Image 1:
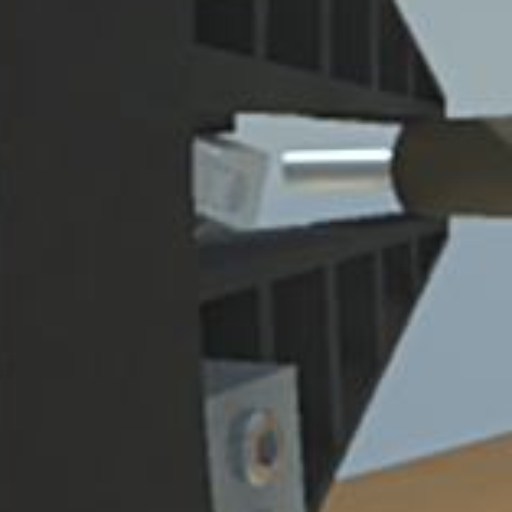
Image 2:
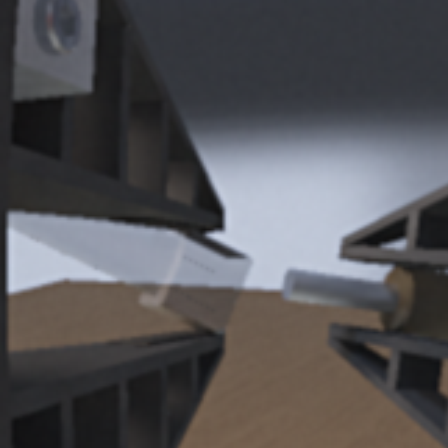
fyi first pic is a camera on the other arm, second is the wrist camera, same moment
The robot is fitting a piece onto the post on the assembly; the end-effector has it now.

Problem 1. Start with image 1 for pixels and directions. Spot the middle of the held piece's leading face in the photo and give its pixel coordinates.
[237, 194]
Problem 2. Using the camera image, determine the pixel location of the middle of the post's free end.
[291, 170]
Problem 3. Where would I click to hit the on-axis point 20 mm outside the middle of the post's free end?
[202, 172]
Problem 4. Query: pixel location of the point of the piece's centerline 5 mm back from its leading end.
[216, 185]
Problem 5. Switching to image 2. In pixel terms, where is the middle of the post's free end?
[287, 283]
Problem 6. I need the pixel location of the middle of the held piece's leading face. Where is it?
[225, 295]
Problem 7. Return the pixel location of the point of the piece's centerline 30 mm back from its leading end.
[71, 220]
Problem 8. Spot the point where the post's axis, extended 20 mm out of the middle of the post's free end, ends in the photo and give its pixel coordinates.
[183, 269]
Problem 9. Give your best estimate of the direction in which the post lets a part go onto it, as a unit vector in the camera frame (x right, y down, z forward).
[0.87, 0.11, 0.49]
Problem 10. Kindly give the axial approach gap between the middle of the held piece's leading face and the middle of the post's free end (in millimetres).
12 mm
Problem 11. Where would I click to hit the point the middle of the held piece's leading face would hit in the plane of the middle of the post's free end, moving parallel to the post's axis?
[285, 303]
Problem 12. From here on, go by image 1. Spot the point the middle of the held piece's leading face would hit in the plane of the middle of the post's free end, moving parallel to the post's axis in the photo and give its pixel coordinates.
[291, 194]
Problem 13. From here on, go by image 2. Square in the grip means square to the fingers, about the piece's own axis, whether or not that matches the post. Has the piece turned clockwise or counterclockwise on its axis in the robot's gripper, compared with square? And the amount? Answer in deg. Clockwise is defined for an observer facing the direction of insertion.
clockwise, 0.3°
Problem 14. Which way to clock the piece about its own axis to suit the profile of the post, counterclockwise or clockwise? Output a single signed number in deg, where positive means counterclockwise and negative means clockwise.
-2.7
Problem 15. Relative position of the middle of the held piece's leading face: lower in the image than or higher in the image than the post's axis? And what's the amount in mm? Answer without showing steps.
lower, 4 mm
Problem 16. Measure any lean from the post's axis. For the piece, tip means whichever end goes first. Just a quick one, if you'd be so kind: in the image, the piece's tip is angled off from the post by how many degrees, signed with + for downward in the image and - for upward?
+17.1°
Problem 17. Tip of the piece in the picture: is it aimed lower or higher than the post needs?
lower
